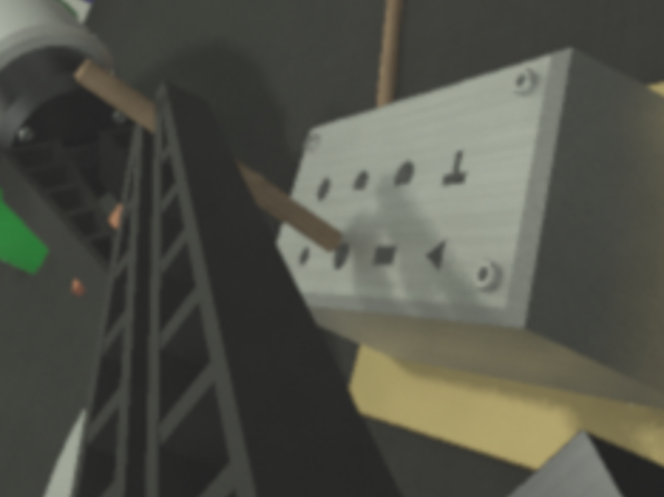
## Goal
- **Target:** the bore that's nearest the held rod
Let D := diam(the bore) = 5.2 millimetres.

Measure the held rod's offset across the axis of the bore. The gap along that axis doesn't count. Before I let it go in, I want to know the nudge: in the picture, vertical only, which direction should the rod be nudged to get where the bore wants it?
Down
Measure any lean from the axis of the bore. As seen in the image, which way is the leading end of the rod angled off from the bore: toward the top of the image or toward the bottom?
bottom
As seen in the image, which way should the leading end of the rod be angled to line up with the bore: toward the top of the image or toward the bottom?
top
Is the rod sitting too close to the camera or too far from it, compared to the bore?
Too far
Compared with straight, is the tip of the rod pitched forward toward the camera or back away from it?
The tip is pitched forward toward the camera.
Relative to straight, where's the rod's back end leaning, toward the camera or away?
It's leaning away from the camera.
